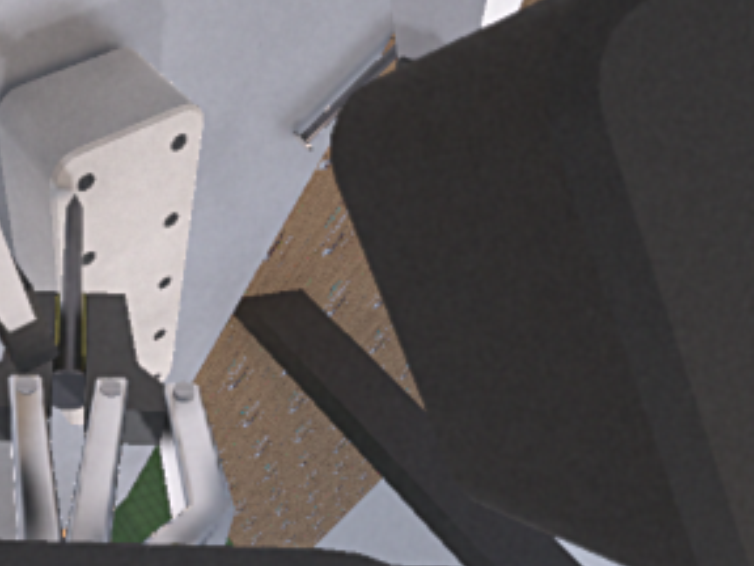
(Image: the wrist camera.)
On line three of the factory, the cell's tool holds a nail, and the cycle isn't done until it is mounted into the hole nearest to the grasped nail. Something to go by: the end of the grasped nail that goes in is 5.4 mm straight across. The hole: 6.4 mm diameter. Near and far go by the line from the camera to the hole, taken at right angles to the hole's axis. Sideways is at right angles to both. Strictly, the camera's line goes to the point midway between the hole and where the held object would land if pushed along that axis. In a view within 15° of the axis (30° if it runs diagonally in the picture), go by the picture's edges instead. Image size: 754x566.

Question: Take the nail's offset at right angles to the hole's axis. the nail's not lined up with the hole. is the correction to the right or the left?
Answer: to the right
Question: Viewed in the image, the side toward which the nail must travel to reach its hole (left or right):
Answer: Right
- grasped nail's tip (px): (75, 195)
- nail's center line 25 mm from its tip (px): (73, 243)
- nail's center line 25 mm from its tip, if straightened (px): (120, 247)
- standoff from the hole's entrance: 0.1 cm
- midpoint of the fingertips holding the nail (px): (71, 308)
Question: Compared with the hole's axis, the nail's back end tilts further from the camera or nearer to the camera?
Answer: nearer
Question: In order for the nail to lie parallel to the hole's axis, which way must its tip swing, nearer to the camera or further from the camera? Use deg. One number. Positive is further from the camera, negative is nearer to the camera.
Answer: -26.4
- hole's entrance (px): (86, 182)
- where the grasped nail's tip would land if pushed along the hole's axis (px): (72, 192)
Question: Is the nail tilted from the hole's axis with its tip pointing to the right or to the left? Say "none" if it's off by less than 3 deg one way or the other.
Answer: right
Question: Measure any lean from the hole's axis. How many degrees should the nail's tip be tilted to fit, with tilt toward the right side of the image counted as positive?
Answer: -20.6°
